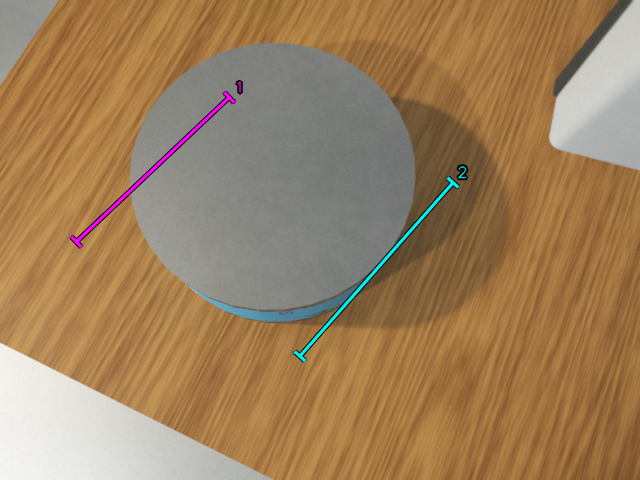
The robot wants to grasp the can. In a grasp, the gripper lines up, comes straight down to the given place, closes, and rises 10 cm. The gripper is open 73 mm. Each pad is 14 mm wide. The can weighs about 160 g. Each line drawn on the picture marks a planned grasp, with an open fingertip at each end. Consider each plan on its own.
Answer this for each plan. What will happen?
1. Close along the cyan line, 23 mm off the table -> It slips out as the fingers close.
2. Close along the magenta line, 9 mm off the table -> A finger hits the can on the way in.
